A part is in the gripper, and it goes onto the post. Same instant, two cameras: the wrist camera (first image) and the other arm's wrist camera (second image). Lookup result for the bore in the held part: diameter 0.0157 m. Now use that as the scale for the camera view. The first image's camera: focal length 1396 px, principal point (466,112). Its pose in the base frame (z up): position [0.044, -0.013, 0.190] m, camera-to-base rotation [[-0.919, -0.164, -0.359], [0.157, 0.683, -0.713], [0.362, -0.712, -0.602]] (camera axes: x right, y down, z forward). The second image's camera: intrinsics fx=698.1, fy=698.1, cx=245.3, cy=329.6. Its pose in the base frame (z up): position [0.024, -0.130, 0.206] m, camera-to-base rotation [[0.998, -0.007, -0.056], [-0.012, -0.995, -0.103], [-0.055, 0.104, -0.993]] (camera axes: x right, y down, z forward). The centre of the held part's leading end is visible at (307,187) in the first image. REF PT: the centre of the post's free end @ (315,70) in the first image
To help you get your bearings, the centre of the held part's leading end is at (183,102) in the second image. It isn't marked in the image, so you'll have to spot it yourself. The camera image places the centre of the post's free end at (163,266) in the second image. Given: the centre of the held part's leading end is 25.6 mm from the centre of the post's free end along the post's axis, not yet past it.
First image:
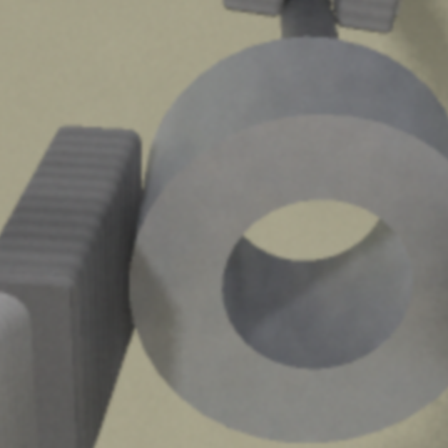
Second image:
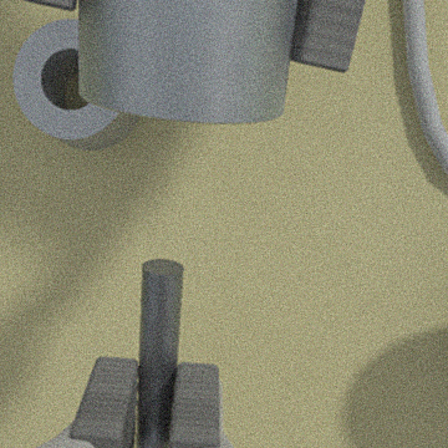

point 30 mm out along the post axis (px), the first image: (331,176)
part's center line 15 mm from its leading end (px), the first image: (315,257)
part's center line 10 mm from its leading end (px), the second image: (187,30)
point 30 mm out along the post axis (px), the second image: (173,73)
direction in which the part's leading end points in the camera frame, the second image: [-0.10, 0.88, 0.46]
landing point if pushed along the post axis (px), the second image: (173,260)
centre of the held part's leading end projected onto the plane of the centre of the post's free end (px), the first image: (296,95)
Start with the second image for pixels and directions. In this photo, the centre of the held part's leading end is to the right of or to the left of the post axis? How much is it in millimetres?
1.7 mm right
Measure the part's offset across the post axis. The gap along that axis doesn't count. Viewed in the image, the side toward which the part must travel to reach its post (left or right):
Left
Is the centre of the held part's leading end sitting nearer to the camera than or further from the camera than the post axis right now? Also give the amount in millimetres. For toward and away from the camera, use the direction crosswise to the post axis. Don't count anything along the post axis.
3.2 mm further
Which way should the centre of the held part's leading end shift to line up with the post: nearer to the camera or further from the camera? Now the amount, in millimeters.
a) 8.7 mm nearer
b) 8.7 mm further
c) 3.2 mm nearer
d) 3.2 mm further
c
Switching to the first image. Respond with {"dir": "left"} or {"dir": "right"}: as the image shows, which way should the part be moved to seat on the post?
{"dir": "right"}
